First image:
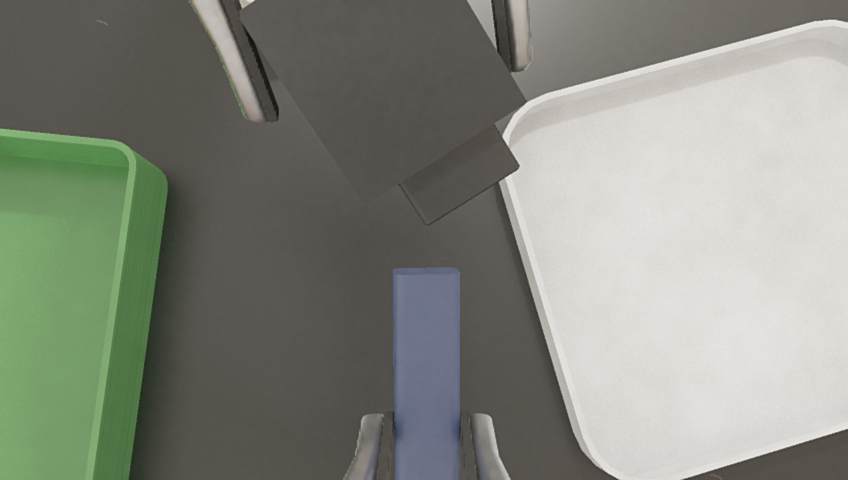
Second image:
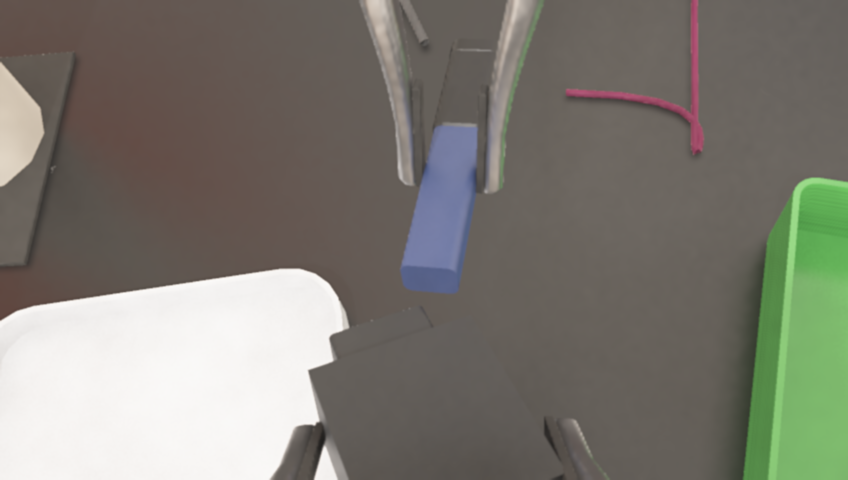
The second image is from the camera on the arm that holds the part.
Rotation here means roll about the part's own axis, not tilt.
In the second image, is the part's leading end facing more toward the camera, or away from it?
Away
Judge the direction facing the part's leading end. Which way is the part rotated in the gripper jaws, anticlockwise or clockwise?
Clockwise
